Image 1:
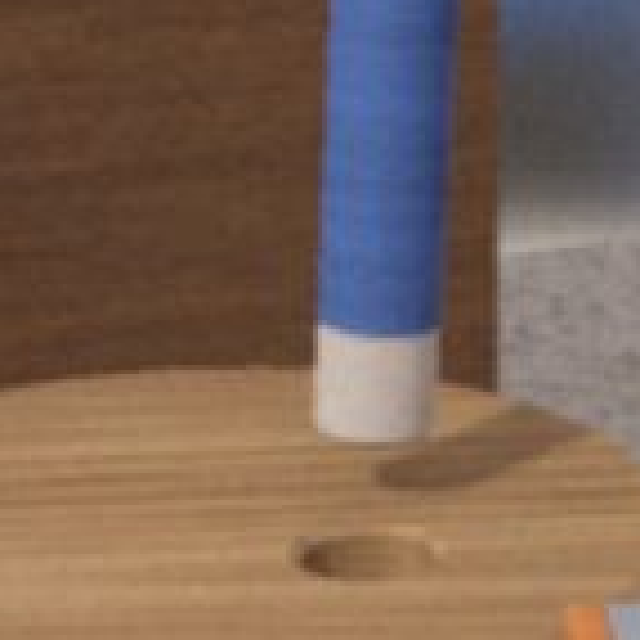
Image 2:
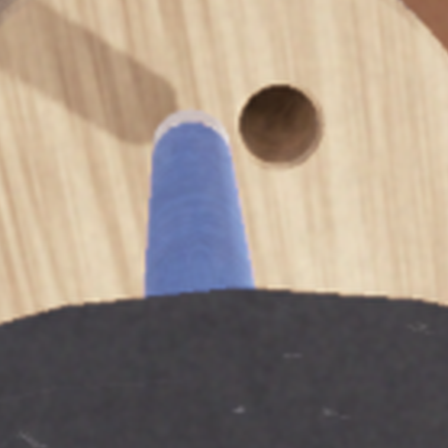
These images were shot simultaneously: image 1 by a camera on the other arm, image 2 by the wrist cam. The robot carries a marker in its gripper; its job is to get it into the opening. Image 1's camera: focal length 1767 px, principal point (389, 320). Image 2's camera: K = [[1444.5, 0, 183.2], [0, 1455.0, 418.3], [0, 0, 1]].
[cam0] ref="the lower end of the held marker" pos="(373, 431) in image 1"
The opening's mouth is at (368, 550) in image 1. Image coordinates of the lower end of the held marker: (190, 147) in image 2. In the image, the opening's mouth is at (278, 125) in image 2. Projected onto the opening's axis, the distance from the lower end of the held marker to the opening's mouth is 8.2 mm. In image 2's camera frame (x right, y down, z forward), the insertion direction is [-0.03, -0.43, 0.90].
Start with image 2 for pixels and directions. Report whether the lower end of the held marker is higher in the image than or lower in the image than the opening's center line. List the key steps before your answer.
Leading end at (190, 147), opening at (278, 125)
Gap along the axis ≈ 8.2 mm
Pushed straight in, it lands at (189, 136)
Its miss has a component of 9.5 px toward the bottom of the picture
Scale that way ≈ 5.26 px/mm
Offset = 9.5 / 5.26 = 1.8 mm
Answer: lower

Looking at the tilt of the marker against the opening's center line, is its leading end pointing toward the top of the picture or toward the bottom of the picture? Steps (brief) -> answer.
Leading end at (190, 147)
50 mm back along its center line: (194, 214)
If it were straight, that would be at (201, 234)
The difference has a component of 19.9 px toward the top of the picture
At about 6.34 px/mm, that's 19.9 / 6.34 = 3.1 mm
Its rear end leans asin(3.1 / 50) = 4° that way, so its leading end points toward the bottom of the picture
Answer: down

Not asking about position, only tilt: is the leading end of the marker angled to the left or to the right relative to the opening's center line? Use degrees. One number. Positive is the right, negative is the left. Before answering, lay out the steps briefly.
Leading end at (190, 147)
50 mm back along its center line: (194, 214)
If it were straight, that would be at (201, 234)
The difference has a component of 7.0 px to the left
At about 6.55 px/mm, that's 7.0 / 6.55 = 1.1 mm
Its rear end leans asin(1.1 / 50) = 1° that way, so its leading end points to the right
Answer: 1
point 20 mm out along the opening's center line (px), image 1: (365, 375)
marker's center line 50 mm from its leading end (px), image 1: (394, 2)
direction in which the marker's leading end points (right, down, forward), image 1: [-0.05, 0.97, 0.24]
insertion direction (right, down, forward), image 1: [0.02, 0.97, 0.25]
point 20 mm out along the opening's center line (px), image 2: (288, 154)
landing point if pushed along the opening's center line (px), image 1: (375, 497)
